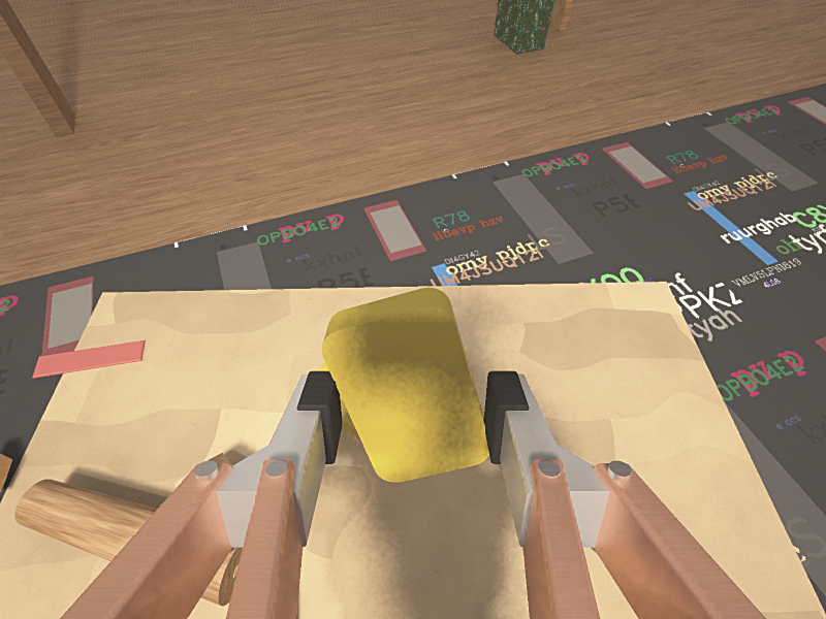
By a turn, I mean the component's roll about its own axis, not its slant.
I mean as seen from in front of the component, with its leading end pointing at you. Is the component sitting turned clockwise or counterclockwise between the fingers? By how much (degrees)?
16° clockwise
